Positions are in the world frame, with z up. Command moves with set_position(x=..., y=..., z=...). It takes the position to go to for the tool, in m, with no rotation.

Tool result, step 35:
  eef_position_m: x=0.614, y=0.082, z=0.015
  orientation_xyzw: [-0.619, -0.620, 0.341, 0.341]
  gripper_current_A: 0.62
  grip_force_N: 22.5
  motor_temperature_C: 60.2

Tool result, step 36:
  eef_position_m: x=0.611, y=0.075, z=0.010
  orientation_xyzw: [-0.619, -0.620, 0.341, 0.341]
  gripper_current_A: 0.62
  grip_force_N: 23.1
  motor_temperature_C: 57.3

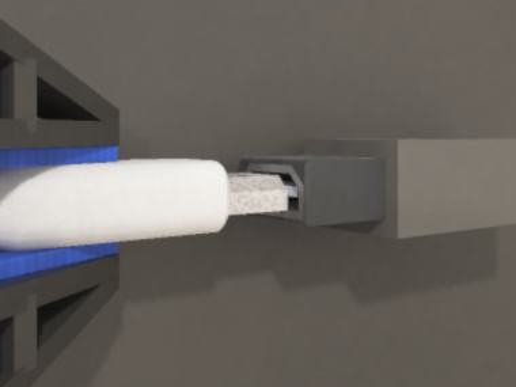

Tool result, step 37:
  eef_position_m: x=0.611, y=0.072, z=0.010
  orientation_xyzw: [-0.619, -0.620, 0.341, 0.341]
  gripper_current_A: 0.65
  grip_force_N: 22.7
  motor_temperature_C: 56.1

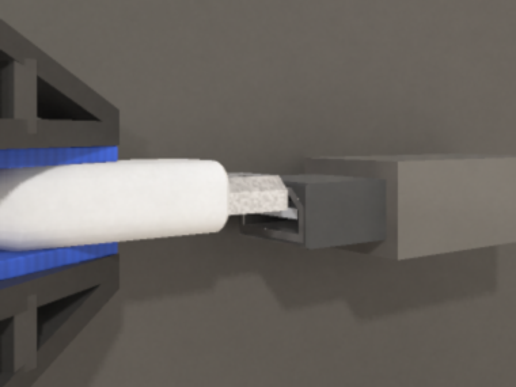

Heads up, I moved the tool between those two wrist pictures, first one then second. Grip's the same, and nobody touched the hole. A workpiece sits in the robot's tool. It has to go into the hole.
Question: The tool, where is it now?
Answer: x=0.611, y=0.072, z=0.010
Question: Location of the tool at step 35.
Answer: x=0.614, y=0.082, z=0.015
